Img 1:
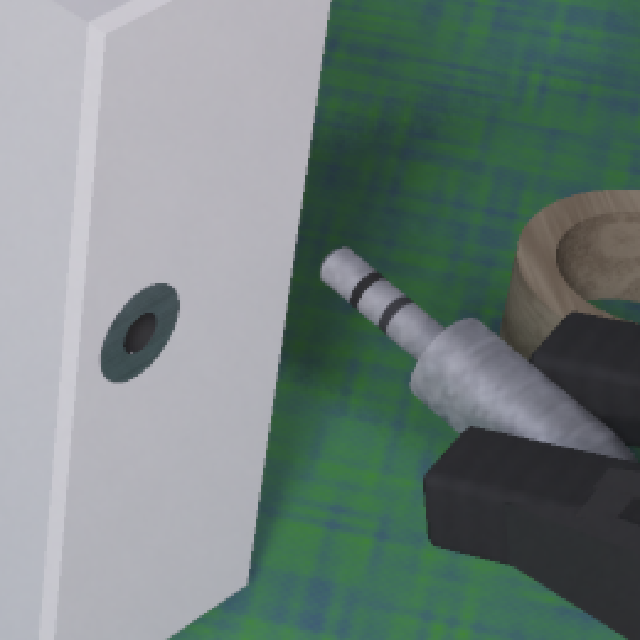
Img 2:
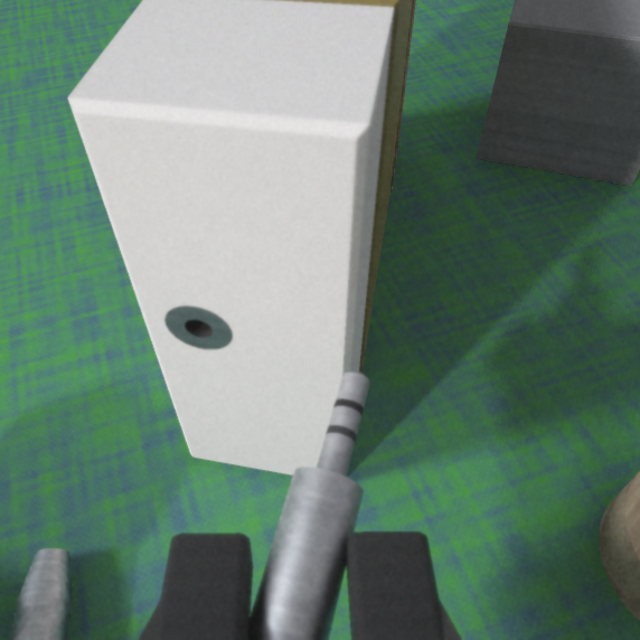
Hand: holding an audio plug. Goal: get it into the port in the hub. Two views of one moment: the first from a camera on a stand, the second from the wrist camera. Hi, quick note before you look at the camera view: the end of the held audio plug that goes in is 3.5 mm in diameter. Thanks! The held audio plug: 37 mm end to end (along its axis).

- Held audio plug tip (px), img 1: [331, 260]
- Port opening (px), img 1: [139, 332]
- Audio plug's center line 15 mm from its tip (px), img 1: [454, 364]
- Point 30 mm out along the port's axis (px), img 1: [426, 522]
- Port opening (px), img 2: [198, 328]
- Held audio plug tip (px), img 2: [357, 376]
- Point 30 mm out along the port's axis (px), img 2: [111, 561]
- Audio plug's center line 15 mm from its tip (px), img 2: [326, 491]
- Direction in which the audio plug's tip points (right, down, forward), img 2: [0.29, -0.80, 0.53]
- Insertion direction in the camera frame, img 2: [0.20, -0.76, 0.62]
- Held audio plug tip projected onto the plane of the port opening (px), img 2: [359, 360]
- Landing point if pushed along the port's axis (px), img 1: [310, 247]

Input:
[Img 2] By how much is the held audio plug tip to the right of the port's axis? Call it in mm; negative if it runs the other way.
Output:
21.1

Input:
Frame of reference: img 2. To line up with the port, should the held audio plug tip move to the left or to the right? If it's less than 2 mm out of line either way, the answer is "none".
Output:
Left

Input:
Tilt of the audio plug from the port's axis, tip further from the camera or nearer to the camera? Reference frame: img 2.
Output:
Nearer

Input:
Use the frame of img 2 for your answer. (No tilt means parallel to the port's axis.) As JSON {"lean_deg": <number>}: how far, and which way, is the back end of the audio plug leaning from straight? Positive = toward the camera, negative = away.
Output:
{"lean_deg": -6}

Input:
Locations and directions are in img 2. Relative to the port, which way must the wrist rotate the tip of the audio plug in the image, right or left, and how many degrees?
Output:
Left, 4 degrees

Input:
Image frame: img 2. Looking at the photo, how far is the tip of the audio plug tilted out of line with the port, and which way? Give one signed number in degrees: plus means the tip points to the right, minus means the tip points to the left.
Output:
4°
